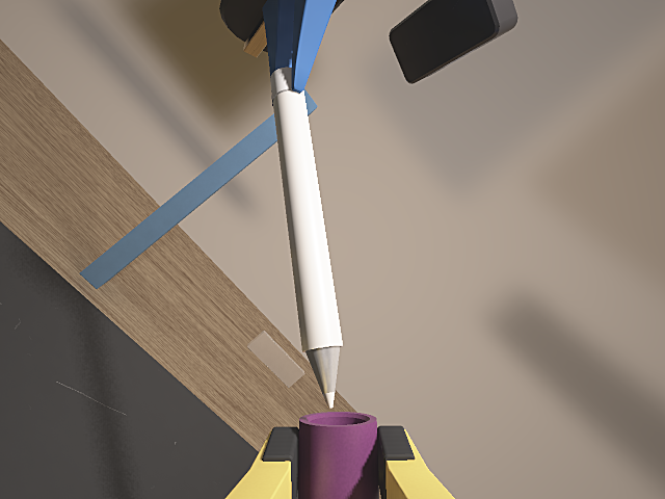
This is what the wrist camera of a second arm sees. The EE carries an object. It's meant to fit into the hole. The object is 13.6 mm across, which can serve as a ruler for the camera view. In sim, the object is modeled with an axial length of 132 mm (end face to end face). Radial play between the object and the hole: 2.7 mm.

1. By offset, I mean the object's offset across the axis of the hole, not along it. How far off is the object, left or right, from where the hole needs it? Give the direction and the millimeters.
2 mm left

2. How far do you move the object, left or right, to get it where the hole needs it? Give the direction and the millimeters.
2 mm right

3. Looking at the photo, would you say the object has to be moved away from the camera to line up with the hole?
Yes

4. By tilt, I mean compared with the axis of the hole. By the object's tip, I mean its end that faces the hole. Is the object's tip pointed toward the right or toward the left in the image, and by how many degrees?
Toward the right, 8°

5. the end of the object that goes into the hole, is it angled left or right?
right

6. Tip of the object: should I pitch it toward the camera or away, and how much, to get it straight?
Away, 5°

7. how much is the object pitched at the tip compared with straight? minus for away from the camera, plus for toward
+5°

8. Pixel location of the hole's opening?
(337, 418)

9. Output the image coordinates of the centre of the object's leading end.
(330, 407)

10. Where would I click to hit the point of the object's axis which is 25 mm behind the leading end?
(319, 328)

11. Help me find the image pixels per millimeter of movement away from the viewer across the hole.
0.6

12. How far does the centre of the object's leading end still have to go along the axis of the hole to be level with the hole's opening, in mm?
5 mm

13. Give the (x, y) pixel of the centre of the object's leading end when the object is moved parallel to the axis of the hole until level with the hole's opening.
(330, 423)

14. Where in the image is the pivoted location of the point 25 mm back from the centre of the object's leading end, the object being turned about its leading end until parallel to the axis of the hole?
(330, 326)

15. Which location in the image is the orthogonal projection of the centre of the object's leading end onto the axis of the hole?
(337, 403)
